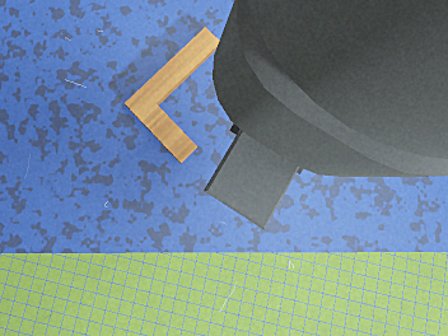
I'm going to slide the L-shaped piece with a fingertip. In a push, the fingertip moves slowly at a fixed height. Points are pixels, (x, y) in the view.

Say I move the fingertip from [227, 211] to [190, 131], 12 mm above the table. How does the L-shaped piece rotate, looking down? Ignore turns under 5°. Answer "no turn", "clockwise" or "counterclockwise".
no turn
